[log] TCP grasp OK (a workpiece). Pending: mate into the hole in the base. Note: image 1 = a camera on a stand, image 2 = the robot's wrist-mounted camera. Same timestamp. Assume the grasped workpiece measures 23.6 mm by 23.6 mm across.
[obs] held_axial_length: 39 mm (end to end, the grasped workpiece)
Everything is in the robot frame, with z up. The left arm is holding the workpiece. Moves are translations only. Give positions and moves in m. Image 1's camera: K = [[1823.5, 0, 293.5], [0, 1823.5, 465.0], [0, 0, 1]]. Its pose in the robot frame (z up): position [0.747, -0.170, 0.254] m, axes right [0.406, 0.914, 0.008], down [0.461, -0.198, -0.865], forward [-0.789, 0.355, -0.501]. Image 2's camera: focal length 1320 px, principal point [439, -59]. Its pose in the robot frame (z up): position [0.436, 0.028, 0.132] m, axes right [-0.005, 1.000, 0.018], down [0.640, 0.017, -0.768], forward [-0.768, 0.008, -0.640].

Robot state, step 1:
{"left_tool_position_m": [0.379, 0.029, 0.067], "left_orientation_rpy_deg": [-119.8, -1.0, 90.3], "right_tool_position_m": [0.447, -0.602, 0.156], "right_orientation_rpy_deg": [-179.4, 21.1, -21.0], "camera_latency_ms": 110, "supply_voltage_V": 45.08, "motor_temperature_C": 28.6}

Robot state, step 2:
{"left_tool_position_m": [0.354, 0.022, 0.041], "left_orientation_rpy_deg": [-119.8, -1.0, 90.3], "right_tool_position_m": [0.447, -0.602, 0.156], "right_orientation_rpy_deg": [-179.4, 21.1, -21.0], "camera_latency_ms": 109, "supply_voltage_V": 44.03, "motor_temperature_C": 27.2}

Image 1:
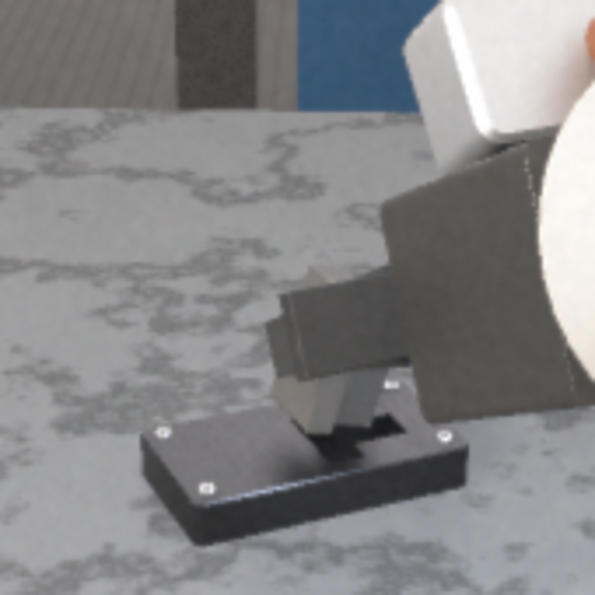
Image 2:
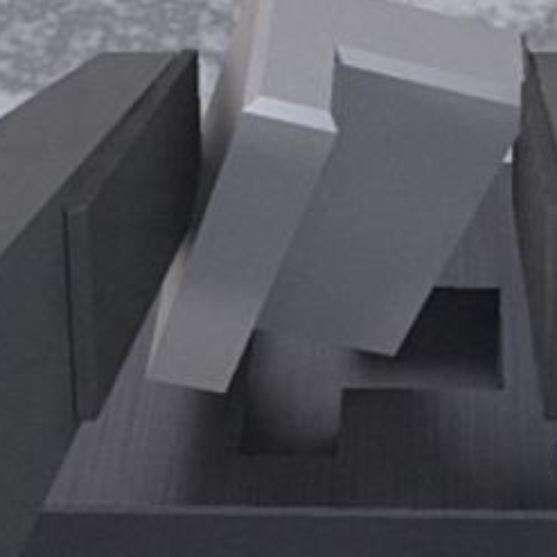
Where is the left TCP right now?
[0.354, 0.022, 0.041]
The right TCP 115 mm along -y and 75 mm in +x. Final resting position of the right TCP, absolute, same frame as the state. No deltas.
[0.522, -0.717, 0.156]
